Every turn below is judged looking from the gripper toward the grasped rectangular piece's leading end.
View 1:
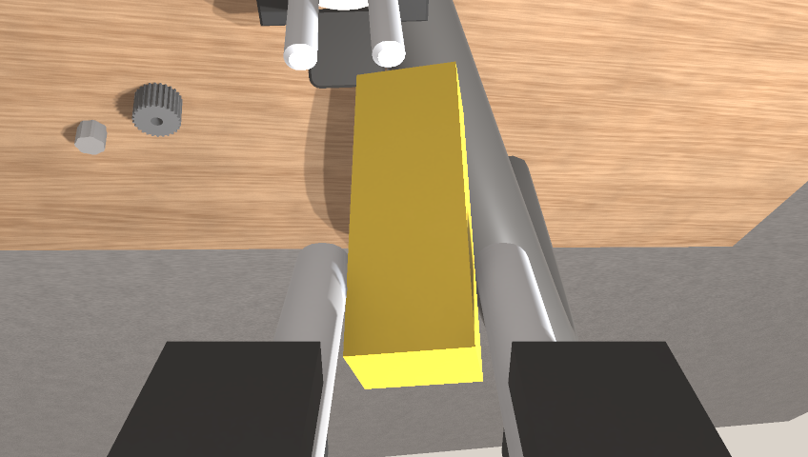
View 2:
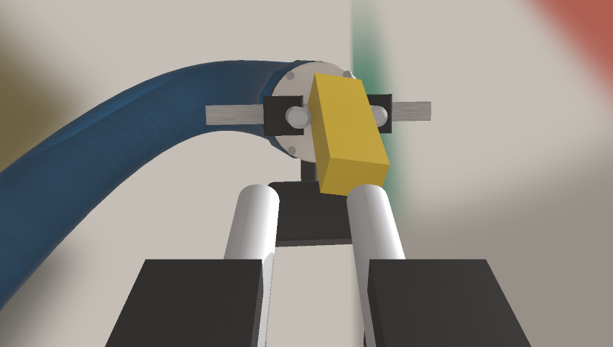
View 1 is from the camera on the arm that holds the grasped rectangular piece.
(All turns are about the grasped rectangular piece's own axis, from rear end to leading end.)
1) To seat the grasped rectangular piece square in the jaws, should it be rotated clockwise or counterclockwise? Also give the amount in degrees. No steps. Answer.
clockwise, 10°
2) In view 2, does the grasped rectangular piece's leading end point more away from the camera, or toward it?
toward
